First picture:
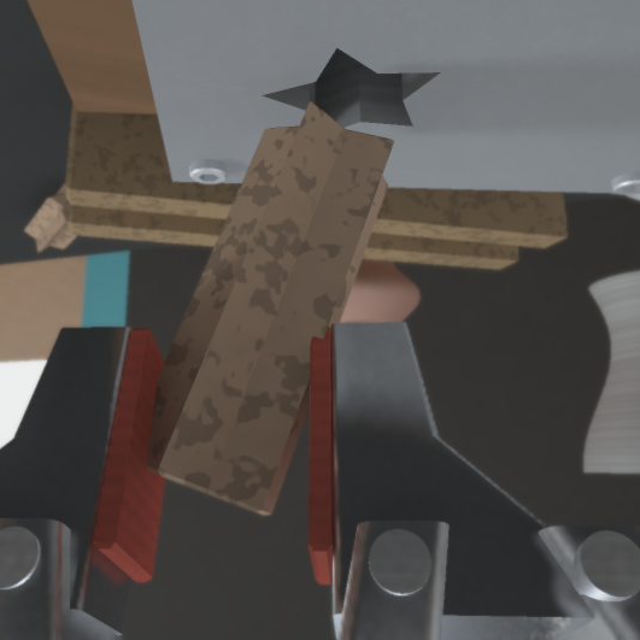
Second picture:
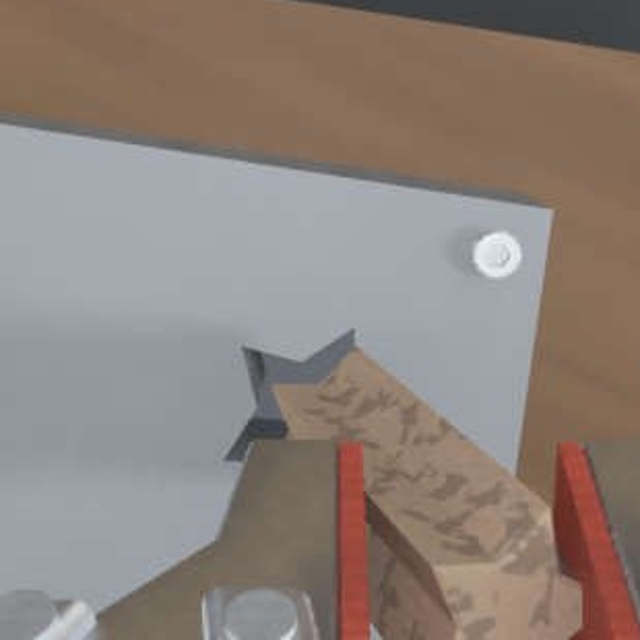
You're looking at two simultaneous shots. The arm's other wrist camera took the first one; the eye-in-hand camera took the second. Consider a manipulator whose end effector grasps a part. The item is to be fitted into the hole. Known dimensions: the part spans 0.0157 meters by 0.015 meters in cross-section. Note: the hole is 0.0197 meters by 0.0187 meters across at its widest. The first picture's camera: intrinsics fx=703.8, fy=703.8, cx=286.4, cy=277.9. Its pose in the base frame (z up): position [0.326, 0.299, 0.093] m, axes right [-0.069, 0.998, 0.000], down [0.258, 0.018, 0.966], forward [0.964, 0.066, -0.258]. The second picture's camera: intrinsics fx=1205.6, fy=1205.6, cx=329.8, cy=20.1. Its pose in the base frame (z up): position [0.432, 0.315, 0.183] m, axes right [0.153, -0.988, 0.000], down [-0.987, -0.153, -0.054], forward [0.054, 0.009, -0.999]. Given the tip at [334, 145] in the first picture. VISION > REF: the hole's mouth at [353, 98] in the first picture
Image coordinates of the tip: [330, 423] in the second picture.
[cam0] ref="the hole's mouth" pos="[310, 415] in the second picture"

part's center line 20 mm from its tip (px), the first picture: [272, 305]
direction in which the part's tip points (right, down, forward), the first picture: [0.34, -0.89, 0.30]
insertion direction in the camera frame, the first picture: [0.00, -0.97, 0.26]
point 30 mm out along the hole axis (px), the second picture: [303, 516]
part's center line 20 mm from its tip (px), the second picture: [408, 505]
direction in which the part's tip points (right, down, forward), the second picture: [-0.34, -0.04, 0.94]
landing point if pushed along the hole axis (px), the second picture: [330, 409]
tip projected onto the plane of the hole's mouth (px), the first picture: [334, 102]

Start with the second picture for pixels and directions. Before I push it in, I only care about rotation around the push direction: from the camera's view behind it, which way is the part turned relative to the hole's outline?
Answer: Counterclockwise

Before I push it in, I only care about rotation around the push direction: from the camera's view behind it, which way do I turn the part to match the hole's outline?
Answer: Clockwise

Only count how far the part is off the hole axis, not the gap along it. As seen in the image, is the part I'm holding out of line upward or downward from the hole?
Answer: upward

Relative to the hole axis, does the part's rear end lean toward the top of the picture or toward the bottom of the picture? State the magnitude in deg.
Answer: 5° down

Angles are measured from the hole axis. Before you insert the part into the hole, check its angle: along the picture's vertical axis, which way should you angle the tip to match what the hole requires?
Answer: Down

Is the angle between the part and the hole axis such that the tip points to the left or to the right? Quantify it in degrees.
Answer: 20° left

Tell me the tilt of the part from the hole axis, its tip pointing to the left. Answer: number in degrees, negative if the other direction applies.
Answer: 20

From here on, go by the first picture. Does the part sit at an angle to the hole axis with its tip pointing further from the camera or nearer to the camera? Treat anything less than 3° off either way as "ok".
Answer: further

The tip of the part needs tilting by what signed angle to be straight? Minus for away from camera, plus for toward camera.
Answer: +6°

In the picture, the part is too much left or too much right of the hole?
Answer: Too much left

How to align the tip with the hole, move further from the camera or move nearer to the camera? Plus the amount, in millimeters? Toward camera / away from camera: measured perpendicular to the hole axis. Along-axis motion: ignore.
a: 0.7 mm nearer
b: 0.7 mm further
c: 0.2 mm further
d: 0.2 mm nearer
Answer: a
